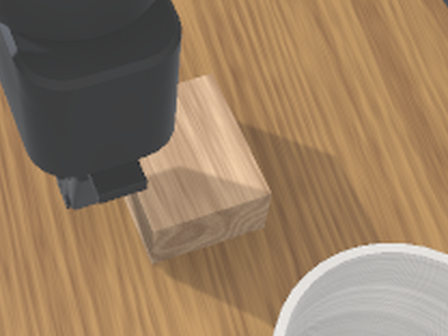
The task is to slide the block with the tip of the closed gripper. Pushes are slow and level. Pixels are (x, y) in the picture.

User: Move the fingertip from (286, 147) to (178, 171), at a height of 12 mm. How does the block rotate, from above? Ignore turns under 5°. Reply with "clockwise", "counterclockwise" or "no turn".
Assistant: no turn

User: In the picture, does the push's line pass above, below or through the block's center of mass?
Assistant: Through it
